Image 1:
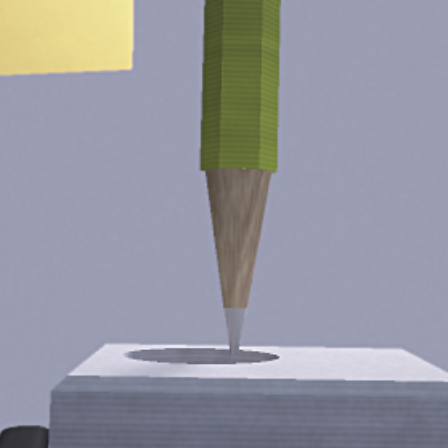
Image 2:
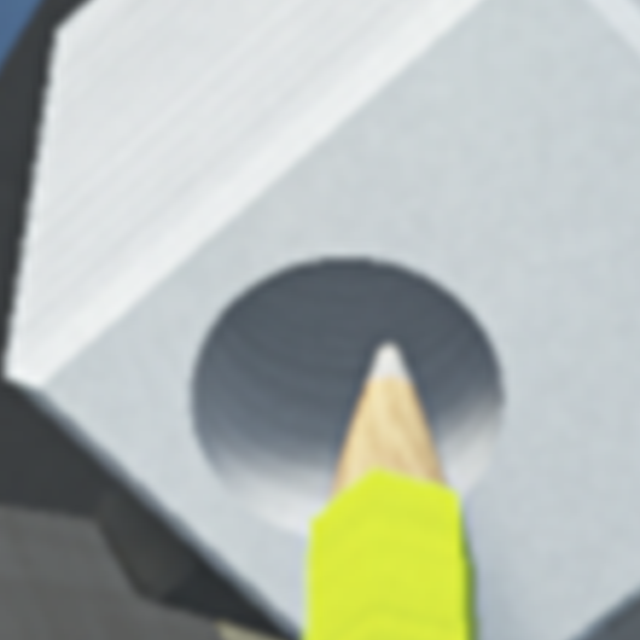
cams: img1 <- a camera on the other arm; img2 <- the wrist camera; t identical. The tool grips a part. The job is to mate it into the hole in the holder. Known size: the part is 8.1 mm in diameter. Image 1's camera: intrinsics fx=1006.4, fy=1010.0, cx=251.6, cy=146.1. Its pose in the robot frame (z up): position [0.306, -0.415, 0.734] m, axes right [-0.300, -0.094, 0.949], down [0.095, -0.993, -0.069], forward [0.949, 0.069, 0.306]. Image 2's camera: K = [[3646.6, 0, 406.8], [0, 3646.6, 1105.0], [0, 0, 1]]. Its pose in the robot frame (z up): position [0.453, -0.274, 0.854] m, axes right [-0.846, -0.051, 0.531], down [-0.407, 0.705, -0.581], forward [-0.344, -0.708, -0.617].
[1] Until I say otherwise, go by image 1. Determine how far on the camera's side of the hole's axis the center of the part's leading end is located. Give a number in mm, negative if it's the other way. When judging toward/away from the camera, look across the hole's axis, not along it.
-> -0.6
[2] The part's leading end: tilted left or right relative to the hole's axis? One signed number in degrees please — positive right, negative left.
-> 0
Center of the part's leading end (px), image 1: (234, 354)
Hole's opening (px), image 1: (201, 355)
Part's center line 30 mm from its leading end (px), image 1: (241, 64)
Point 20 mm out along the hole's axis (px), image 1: (206, 158)
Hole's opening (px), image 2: (347, 401)
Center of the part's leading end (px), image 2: (389, 354)
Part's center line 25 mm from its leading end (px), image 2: (393, 615)
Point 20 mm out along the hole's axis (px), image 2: (347, 609)
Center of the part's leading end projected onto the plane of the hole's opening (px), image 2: (388, 352)
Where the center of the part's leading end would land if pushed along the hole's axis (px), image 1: (234, 355)
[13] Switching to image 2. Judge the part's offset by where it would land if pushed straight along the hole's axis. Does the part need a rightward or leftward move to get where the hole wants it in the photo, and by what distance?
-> Leftward, 2.1 mm
